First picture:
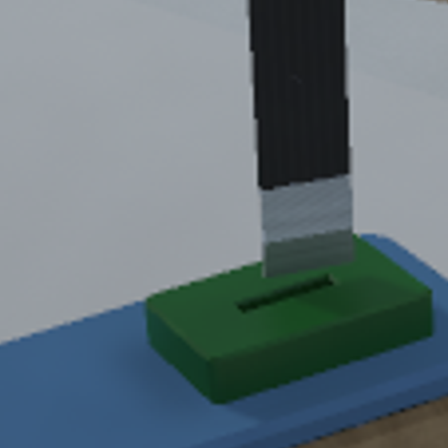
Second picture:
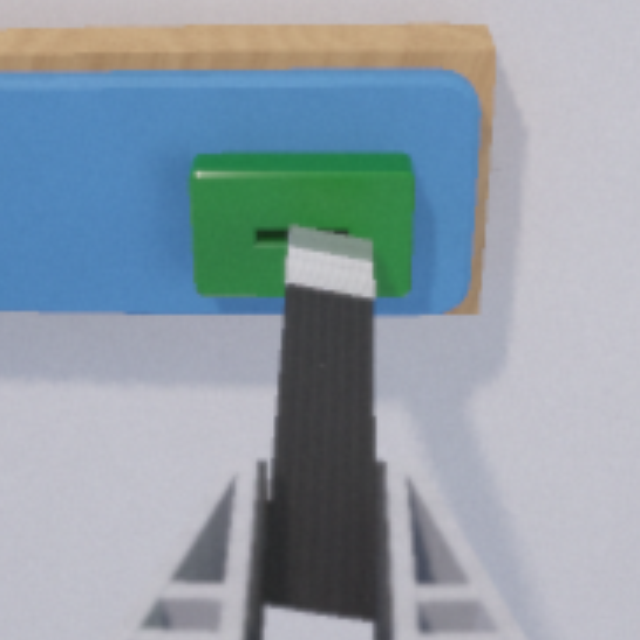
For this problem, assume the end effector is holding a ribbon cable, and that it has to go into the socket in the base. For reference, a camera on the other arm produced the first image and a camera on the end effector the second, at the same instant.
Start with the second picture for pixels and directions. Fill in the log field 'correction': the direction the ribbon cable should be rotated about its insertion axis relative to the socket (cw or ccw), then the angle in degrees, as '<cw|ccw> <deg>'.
ccw 13

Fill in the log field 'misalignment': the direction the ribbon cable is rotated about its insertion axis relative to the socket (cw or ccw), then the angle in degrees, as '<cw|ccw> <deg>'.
cw 13

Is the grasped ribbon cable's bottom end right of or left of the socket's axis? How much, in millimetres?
3.2 mm right

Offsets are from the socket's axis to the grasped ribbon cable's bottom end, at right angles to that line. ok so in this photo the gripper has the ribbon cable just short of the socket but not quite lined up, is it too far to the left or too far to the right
too far to the right

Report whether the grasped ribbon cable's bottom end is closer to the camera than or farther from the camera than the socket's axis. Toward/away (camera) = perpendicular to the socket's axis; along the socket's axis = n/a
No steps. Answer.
closer

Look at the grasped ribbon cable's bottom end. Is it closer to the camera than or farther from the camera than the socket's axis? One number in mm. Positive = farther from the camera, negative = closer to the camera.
-1.1

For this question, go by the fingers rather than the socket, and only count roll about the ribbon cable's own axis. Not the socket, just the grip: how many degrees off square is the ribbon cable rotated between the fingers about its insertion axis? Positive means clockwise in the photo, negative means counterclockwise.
13°

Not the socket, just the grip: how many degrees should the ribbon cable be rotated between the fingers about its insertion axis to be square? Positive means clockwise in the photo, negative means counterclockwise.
-13°

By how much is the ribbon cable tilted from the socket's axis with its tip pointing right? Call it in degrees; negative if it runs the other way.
1

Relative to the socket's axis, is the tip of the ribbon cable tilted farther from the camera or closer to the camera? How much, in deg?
6° closer

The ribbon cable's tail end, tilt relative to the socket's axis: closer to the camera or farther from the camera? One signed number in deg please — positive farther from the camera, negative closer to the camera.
6

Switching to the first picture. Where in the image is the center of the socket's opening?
(286,292)

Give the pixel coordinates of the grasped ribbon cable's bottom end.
(309,268)

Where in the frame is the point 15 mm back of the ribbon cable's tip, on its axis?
(302,136)

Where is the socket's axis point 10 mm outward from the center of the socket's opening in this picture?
(278,201)

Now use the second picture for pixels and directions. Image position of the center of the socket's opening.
(301,238)

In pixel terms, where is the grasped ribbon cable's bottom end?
(331,235)

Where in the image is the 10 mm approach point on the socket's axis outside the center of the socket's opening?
(300,286)

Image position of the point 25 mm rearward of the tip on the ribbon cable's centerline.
(326,391)

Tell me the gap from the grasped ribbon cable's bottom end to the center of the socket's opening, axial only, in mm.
1.3

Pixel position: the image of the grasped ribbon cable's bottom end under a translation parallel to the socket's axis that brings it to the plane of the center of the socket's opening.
(331,229)

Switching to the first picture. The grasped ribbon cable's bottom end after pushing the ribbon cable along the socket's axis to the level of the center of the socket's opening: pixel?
(310,279)
